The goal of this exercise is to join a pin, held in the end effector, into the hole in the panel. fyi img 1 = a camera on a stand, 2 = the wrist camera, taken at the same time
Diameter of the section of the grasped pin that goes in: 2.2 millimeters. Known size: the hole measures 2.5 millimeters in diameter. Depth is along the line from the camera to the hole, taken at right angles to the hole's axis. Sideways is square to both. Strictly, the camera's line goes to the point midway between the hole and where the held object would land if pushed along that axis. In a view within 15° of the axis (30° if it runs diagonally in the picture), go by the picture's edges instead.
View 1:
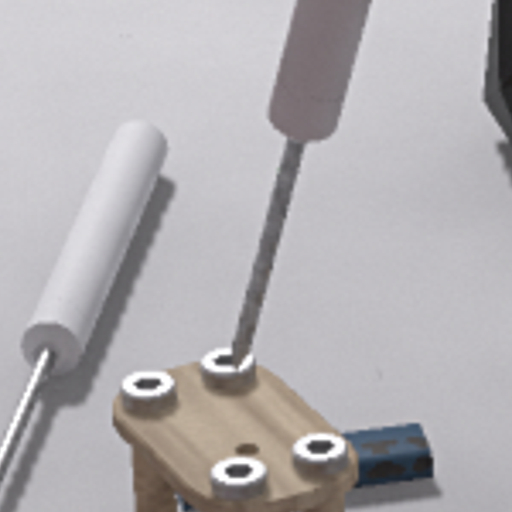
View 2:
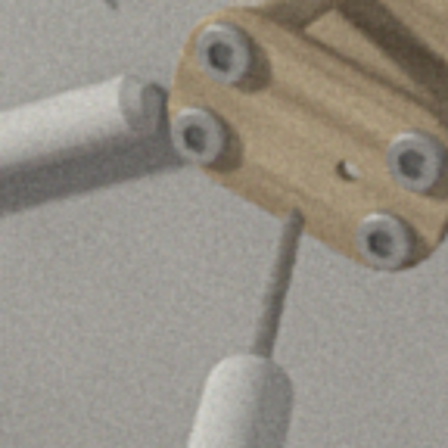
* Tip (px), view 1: [234, 371]
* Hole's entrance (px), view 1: [247, 449]
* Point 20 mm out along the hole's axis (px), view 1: [238, 297]
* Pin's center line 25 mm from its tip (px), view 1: [277, 212]
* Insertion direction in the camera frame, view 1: [0.01, 0.88, 0.47]
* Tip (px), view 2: [297, 208]
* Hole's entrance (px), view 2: [347, 173]
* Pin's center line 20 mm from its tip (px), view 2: [275, 295]
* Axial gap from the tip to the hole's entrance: 10 mm
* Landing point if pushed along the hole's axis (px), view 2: [338, 173]
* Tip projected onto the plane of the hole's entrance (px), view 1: [239, 447]
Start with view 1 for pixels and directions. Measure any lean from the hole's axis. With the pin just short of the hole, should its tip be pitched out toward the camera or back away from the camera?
Out toward the camera
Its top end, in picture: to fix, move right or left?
left
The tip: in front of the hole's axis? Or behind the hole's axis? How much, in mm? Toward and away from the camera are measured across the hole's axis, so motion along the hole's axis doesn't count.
1 mm behind
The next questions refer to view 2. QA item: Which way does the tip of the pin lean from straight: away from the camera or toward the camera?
The tip leans 13.8° away from the camera.
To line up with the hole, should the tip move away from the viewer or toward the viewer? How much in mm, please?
1 mm toward
